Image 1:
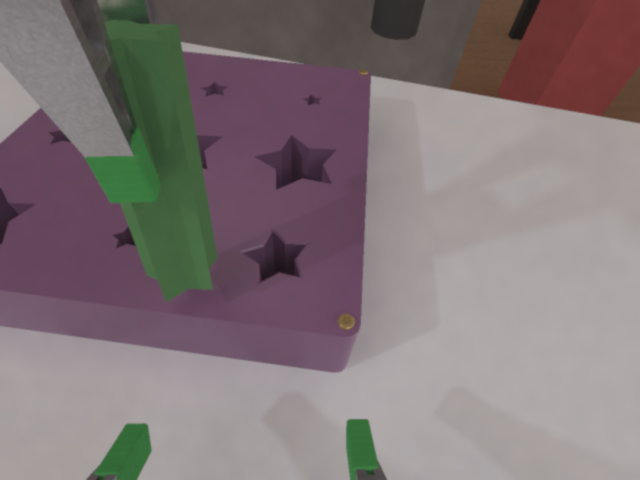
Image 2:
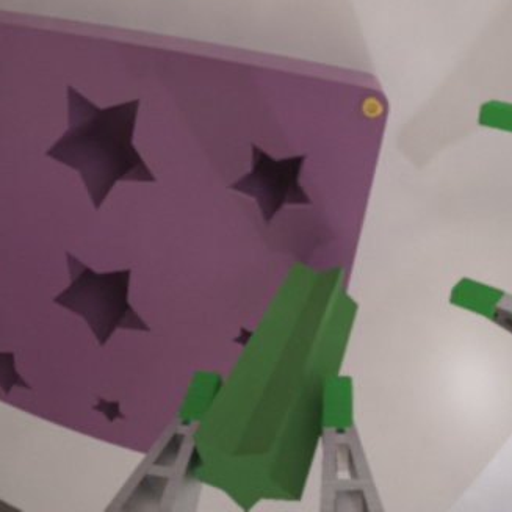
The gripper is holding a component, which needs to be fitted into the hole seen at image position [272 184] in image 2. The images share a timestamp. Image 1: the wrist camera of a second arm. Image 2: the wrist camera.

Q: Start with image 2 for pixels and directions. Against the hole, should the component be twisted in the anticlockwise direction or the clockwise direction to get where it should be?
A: clockwise

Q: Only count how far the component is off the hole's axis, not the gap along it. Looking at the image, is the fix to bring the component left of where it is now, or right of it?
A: The fix is to bring it left.

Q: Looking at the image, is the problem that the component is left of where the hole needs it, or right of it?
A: It's right of it.

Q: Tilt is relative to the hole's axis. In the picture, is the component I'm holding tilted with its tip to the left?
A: No

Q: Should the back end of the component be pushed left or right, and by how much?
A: Right, 10°

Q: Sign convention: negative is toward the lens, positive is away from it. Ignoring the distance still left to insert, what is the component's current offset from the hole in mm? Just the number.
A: 27.4

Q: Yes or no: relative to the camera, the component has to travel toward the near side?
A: Yes

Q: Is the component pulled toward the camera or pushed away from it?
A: pushed
